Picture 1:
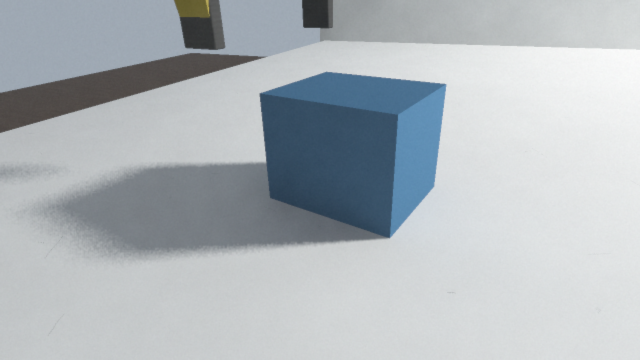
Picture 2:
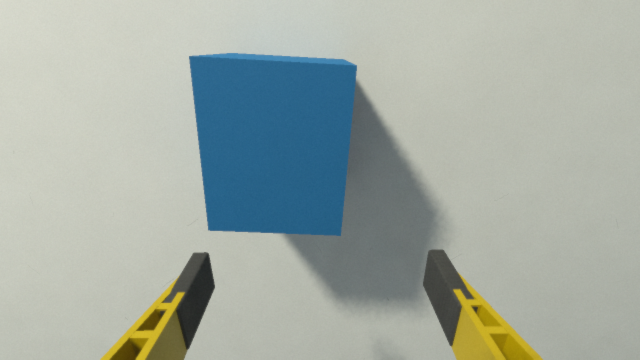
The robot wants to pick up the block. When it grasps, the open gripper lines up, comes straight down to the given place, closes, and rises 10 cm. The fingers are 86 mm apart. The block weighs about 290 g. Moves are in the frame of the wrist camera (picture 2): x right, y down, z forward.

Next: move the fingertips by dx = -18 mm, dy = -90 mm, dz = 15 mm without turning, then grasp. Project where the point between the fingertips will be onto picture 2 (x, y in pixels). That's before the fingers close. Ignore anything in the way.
(279, 60)

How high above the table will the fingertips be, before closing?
41 mm

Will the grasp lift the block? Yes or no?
Yes

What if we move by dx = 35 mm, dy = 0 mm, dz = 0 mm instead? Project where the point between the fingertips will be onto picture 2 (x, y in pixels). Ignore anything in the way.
(405, 268)

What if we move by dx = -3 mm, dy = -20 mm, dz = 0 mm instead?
(311, 219)

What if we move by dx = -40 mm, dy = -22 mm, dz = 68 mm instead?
(255, 201)

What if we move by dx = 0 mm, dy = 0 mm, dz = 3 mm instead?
(319, 266)
